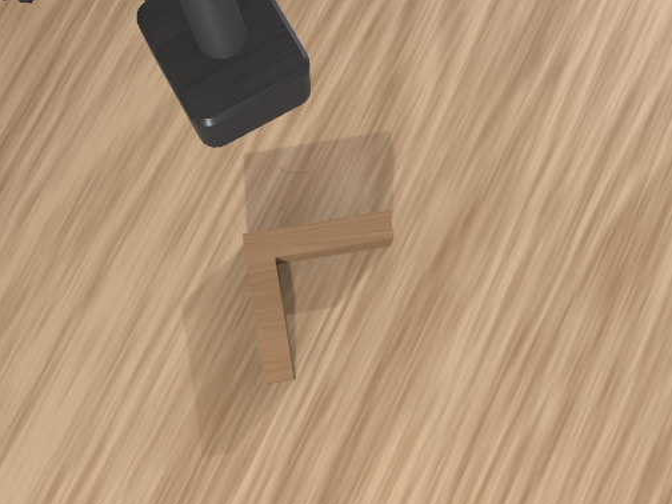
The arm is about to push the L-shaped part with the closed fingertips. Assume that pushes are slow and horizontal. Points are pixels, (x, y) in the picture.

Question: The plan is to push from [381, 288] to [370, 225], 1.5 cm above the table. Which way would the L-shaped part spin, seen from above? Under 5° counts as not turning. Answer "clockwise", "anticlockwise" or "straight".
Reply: anticlockwise
